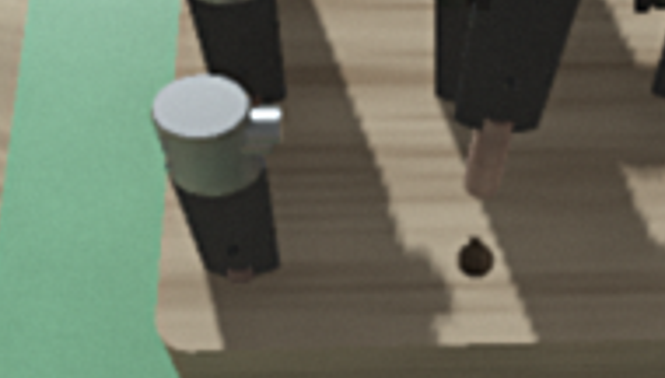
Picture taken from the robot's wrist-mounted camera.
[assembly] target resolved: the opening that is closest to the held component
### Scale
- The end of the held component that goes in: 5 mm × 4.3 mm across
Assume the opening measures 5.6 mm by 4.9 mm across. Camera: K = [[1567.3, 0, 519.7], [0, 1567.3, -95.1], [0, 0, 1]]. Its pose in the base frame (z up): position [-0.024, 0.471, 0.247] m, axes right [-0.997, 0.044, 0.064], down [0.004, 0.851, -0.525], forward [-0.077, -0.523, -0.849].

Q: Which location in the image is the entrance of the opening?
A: (475,259)
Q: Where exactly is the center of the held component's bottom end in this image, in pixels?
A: (480,183)
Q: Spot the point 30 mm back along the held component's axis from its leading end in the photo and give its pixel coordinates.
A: (514,49)
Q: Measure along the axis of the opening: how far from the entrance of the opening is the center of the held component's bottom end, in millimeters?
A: 17 mm
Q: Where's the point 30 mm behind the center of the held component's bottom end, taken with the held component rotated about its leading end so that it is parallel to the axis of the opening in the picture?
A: (493,75)
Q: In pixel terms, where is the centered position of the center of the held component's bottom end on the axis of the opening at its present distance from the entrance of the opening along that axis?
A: (481,212)
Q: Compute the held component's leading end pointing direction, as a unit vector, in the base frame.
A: [0.08, 0.10, -0.99]
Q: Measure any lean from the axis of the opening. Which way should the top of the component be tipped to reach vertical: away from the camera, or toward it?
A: toward
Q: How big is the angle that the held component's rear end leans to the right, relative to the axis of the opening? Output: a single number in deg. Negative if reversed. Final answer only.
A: 4
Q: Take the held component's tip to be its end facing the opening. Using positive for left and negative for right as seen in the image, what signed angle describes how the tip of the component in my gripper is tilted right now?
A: 4°
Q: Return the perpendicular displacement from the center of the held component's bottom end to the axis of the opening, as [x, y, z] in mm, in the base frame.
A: [0.1, 3.6, 0.0]
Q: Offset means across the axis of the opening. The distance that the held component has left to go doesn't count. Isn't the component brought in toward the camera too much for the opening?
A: No
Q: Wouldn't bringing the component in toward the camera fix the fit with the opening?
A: Yes
